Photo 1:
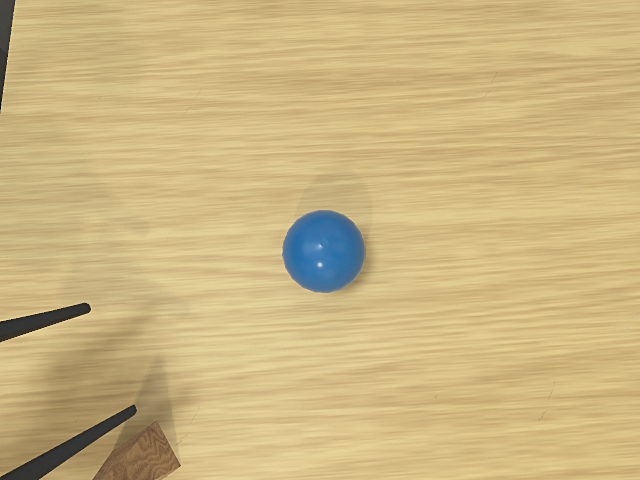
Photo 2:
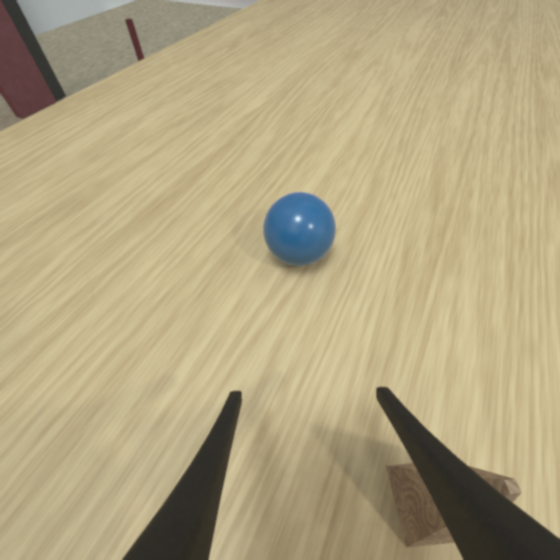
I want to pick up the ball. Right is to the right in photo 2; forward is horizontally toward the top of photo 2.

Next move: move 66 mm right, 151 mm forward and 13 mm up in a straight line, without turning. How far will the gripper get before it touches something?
All the way
